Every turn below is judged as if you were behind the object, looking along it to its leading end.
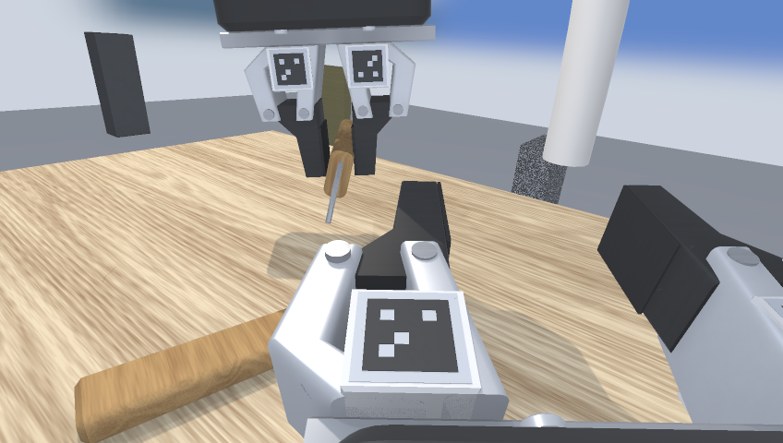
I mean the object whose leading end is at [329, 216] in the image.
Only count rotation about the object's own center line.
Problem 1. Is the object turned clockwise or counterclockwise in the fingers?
Counterclockwise
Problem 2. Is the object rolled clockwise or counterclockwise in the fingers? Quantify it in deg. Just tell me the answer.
Counterclockwise, 16 degrees
